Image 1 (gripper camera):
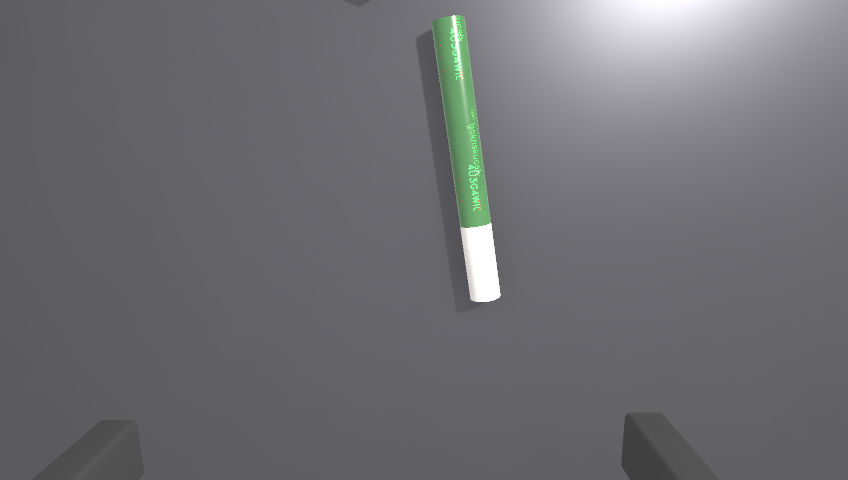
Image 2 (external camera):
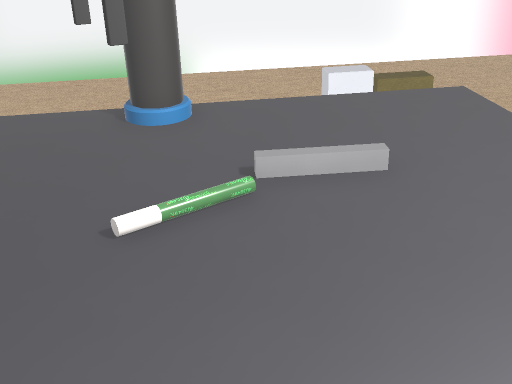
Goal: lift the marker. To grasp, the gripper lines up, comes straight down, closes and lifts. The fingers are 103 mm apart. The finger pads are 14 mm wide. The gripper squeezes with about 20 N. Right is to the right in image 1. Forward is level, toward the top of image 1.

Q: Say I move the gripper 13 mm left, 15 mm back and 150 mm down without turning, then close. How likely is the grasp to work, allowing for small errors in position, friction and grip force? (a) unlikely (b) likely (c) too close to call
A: a
